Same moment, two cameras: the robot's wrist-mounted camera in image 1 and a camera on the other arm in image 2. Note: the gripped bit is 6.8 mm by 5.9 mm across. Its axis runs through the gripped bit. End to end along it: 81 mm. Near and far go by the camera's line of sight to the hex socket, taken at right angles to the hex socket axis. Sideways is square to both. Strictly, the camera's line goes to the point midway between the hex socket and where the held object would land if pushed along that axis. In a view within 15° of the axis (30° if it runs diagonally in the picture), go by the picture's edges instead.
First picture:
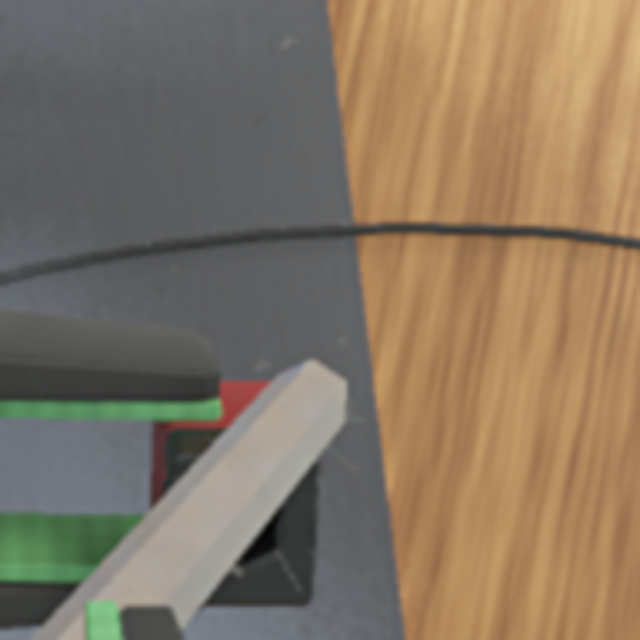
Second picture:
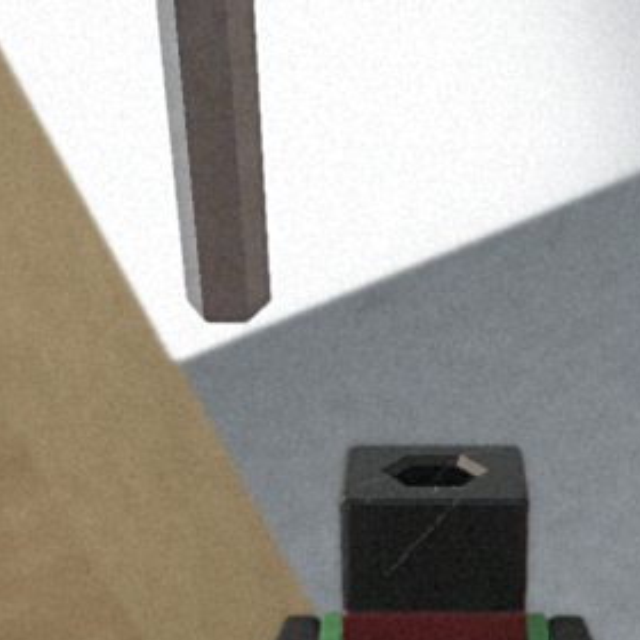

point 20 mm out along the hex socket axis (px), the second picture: [434, 209]
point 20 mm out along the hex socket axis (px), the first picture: [267, 607]
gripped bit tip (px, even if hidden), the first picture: [311, 397]
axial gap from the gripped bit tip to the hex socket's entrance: 12.0 mm
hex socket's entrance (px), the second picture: [434, 470]

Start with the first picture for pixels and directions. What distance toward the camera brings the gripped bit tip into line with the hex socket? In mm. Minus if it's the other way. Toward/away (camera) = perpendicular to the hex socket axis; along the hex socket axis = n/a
-13.0

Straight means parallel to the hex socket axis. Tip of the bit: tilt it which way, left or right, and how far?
19° to the left

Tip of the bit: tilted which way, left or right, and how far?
19° to the right
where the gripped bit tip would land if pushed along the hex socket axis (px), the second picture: [237, 454]
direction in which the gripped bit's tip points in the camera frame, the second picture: [-0.02, 0.69, 0.73]
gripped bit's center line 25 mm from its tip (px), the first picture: [237, 484]

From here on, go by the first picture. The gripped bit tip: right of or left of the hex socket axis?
right
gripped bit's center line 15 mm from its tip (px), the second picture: [214, 123]
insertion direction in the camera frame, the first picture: [0.00, -0.37, 0.93]
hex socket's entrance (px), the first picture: [243, 533]
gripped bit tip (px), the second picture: [229, 305]
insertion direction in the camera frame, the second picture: [0.00, 0.89, 0.45]
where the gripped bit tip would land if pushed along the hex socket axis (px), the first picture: [294, 362]

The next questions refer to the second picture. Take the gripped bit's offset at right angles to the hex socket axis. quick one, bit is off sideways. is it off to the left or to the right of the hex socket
to the left

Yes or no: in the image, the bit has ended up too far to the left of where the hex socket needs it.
Yes

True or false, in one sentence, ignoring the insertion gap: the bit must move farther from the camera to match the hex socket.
False, it must not move farther from the camera.

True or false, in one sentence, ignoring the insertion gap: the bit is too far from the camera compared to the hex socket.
True, it is too far from the camera.
